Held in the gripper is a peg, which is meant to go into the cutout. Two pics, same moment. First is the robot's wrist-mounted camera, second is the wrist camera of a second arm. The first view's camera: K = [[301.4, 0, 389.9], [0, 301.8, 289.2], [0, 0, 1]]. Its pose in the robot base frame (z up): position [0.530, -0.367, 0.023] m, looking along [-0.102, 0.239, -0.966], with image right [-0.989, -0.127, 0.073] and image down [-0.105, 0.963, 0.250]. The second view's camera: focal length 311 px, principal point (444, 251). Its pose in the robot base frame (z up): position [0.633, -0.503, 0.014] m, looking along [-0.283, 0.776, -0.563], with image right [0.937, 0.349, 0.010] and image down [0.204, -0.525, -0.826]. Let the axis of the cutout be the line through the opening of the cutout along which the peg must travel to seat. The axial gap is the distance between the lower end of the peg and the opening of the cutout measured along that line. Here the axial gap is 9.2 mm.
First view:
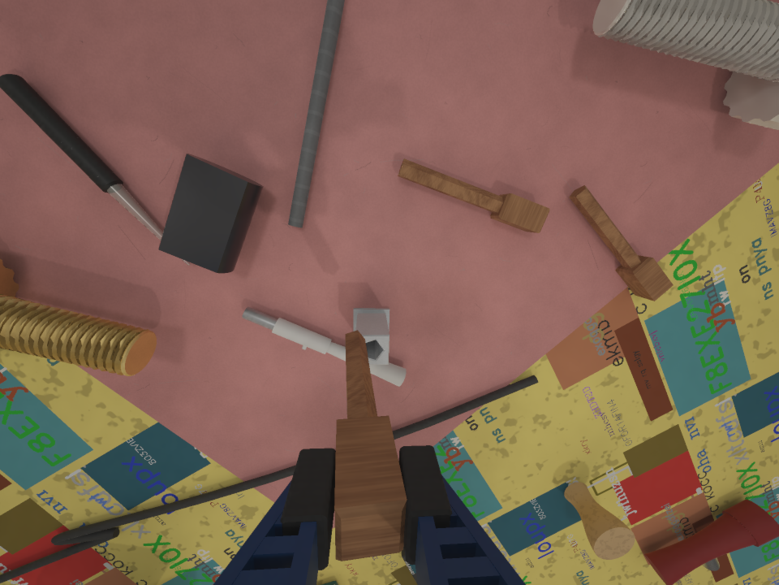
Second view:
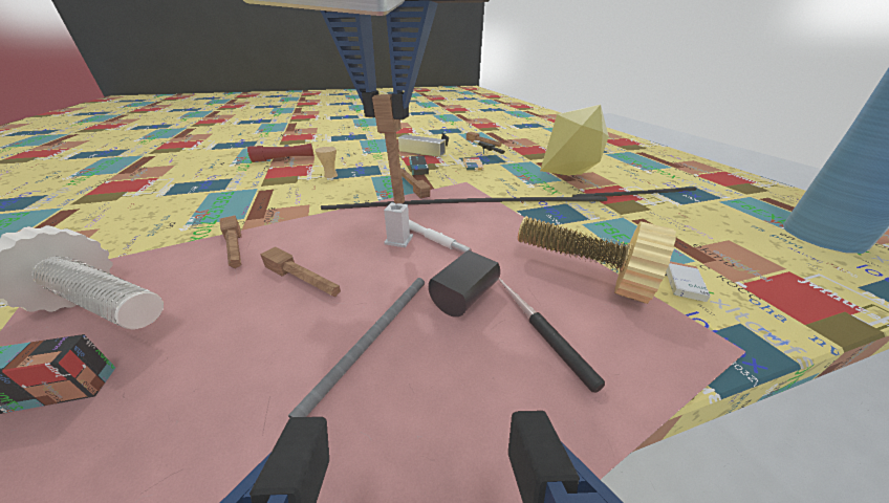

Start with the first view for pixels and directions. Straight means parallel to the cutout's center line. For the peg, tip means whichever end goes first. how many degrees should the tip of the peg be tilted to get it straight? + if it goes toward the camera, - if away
-3°
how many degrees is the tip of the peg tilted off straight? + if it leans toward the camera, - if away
+3°
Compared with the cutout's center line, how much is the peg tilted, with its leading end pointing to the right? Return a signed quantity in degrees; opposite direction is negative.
-5
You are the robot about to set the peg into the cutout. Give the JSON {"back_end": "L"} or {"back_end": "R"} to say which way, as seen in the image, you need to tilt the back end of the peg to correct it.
{"back_end": "L"}
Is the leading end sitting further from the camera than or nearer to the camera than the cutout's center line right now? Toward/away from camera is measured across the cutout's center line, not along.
nearer
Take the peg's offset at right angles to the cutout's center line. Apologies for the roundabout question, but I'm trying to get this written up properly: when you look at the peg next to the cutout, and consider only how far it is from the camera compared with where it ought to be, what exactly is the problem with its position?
It's too close to the camera
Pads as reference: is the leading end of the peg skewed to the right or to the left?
left
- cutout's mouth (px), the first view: (372, 350)
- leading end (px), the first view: (354, 339)
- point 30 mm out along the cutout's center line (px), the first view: (373, 391)
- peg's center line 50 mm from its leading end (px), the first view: (362, 440)
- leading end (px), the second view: (399, 202)
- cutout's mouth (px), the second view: (396, 207)
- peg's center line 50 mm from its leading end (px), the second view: (389, 129)
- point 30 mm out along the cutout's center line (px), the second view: (392, 169)
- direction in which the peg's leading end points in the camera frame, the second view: [0.06, 0.86, 0.50]
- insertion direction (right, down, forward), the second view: [-0.01, 0.83, 0.56]
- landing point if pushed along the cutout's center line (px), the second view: (400, 213)
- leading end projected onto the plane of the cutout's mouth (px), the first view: (355, 330)
